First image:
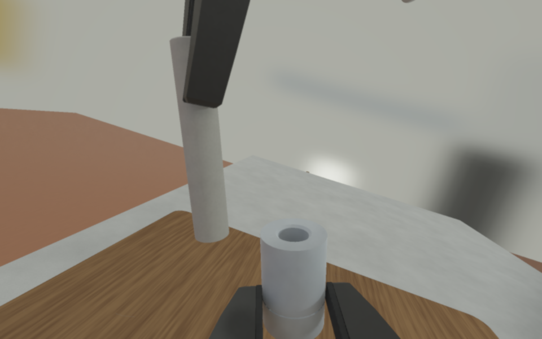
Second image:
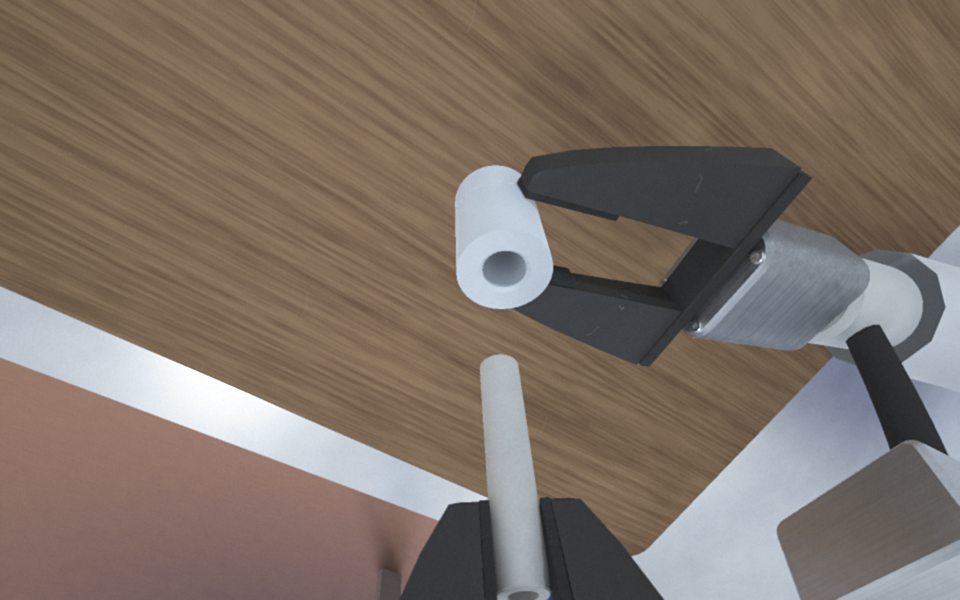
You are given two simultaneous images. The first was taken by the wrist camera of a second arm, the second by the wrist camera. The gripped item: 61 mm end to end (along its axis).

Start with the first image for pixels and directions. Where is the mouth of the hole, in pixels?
(293, 232)
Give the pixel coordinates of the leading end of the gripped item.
(212, 233)
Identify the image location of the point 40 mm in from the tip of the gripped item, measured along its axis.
(199, 115)
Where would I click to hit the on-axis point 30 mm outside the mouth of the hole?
(293, 157)
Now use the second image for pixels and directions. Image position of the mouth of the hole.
(504, 271)
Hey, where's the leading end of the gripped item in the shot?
(499, 367)
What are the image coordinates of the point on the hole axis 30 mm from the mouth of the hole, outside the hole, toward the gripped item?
(517, 350)
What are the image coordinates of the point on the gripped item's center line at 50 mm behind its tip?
(517, 539)
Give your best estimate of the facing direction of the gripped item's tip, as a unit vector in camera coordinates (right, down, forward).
[-0.05, -0.64, 0.76]
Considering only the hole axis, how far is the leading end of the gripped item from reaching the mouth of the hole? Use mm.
6.1 mm
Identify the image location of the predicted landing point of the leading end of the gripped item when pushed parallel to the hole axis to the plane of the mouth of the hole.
(497, 353)
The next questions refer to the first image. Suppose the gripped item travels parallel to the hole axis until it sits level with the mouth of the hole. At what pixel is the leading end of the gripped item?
(213, 249)
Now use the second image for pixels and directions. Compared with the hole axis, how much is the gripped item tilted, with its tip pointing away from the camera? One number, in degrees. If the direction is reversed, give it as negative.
-1
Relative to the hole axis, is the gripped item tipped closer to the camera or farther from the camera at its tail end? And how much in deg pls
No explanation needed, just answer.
farther, 1°
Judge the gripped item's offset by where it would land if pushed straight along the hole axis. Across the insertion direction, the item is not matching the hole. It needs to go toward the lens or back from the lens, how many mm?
Toward the lens, 30.6 mm.
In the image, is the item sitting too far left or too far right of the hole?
Left
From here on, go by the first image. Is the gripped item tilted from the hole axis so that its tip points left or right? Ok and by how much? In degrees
right, 1°
